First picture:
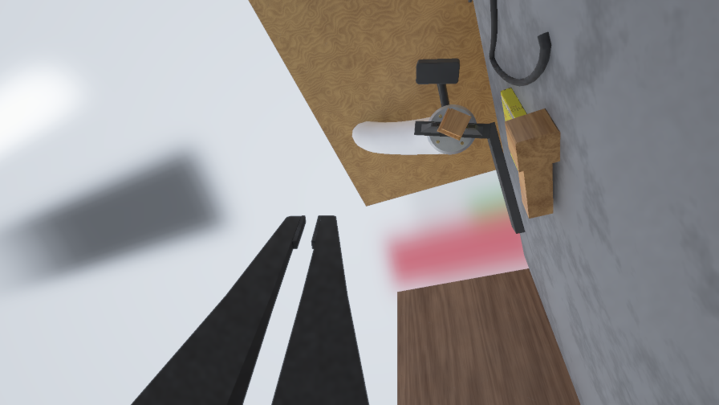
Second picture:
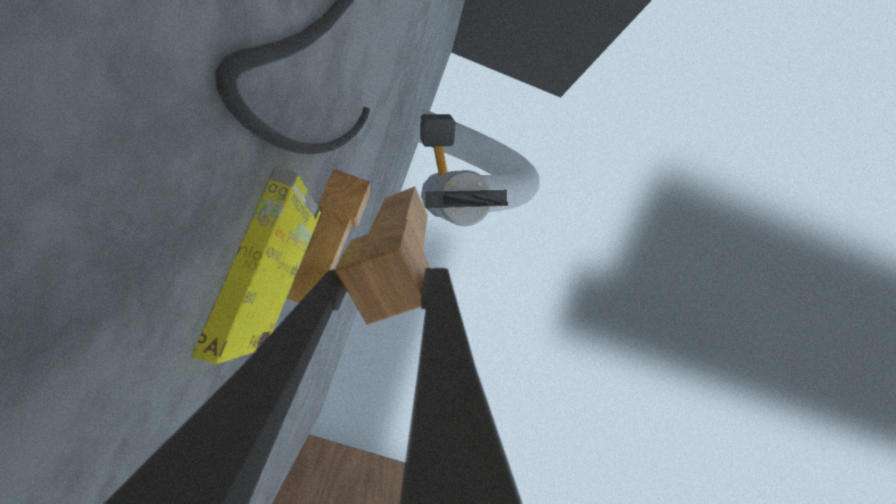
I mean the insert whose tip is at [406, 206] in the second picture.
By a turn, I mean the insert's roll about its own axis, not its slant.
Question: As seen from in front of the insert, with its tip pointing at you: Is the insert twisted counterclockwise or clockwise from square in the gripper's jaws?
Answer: Clockwise

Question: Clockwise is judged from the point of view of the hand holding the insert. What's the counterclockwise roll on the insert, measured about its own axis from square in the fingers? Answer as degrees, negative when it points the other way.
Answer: 19.9

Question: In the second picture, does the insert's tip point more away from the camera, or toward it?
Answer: Away
